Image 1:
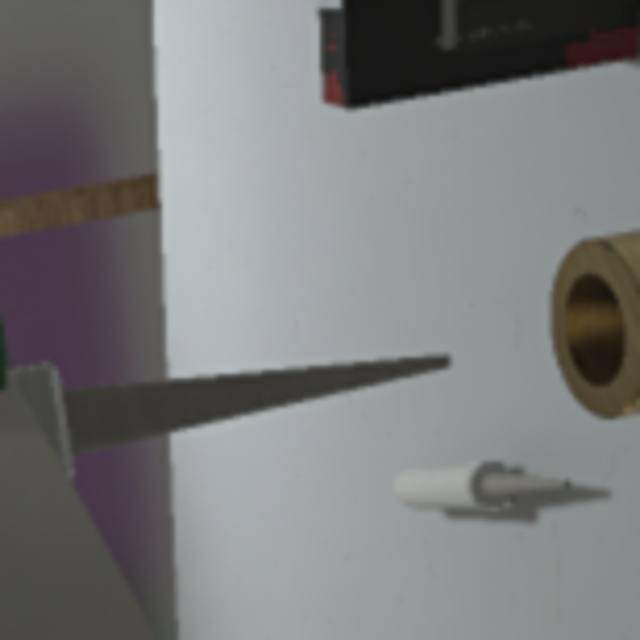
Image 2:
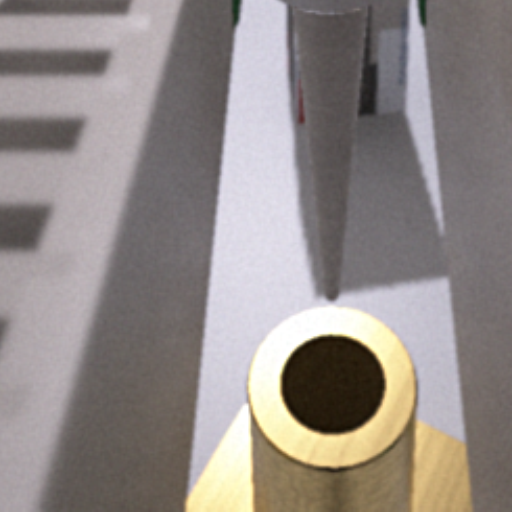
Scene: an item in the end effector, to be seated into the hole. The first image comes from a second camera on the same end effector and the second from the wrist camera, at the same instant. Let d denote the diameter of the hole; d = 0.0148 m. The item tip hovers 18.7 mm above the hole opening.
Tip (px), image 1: (448, 361)
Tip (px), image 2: (331, 295)
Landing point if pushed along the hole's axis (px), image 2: (331, 394)
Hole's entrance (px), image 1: (593, 330)
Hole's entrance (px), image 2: (332, 381)
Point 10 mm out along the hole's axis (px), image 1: (512, 342)
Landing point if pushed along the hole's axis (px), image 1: (600, 337)
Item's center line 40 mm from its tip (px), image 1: (138, 410)
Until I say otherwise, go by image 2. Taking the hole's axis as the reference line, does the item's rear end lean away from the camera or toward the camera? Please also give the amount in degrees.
0°
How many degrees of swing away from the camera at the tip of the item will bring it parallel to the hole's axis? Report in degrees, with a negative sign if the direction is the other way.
0
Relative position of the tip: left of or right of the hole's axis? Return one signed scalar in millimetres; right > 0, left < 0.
-0.1
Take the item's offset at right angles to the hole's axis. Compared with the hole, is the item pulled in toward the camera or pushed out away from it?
Pulled in
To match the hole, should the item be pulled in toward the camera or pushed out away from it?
Pushed out
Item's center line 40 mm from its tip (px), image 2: (330, 44)
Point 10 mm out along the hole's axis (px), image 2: (332, 330)
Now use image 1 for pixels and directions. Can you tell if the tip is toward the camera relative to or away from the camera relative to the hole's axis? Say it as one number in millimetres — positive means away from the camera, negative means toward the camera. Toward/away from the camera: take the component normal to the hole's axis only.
-1.5
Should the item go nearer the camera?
No
